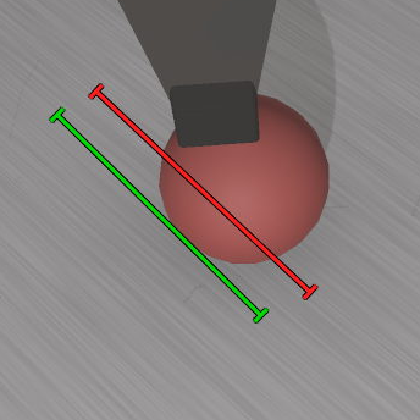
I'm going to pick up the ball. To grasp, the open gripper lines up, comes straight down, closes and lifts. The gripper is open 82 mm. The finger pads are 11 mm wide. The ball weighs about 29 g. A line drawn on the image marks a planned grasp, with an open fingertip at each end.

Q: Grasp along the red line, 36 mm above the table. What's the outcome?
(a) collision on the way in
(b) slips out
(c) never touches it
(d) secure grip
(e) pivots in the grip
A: b
